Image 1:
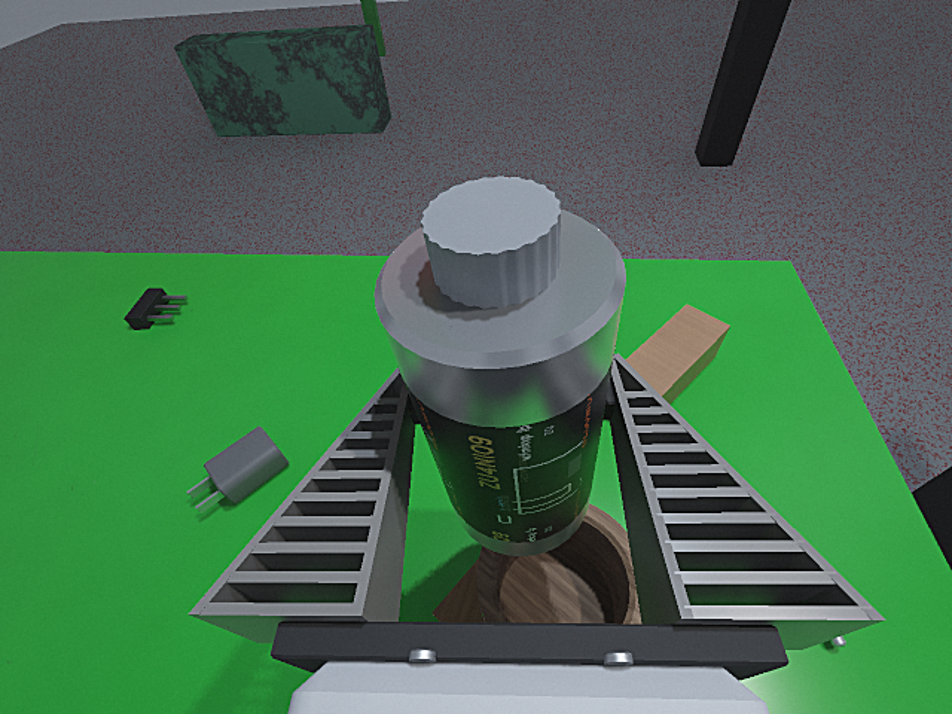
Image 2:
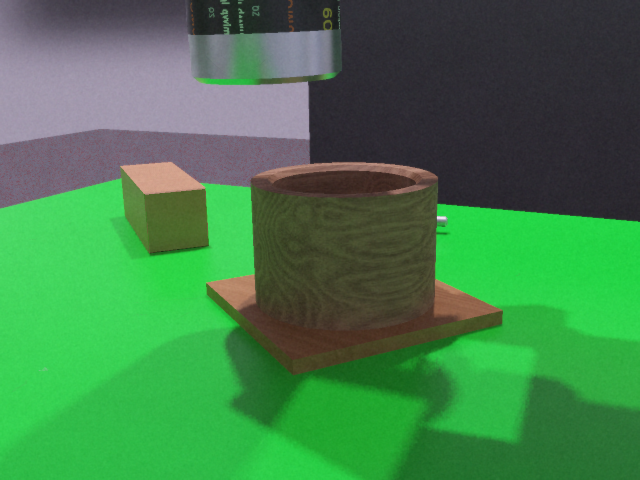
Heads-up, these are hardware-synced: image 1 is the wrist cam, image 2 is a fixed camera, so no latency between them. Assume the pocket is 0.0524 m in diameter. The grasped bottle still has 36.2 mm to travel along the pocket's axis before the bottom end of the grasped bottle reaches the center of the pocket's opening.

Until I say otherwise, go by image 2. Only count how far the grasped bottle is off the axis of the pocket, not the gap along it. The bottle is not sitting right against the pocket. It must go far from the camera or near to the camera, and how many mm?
Far from the camera, by 6 mm.
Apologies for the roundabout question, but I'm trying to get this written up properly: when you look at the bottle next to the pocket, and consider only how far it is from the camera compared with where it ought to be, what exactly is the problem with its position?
It's too close to the camera
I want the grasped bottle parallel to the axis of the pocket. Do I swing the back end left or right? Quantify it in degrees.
right, 1.0°
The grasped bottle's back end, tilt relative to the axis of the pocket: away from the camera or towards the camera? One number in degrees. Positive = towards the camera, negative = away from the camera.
2.2
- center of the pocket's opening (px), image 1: (561, 577)
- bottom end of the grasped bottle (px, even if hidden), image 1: (519, 486)
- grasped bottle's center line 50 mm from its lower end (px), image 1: (511, 410)
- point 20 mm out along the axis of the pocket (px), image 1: (565, 562)
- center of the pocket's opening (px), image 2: (343, 177)
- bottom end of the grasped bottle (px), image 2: (267, 77)
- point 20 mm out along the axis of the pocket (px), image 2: (343, 122)
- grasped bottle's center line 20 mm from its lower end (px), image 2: (264, 16)
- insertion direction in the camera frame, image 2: [0.02, 0.96, 0.27]
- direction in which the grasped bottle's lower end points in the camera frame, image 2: [0.03, 0.95, 0.31]
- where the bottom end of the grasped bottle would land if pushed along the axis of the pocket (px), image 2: (271, 182)
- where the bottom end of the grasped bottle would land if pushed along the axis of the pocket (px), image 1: (519, 523)
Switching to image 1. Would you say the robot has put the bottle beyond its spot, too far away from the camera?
Yes
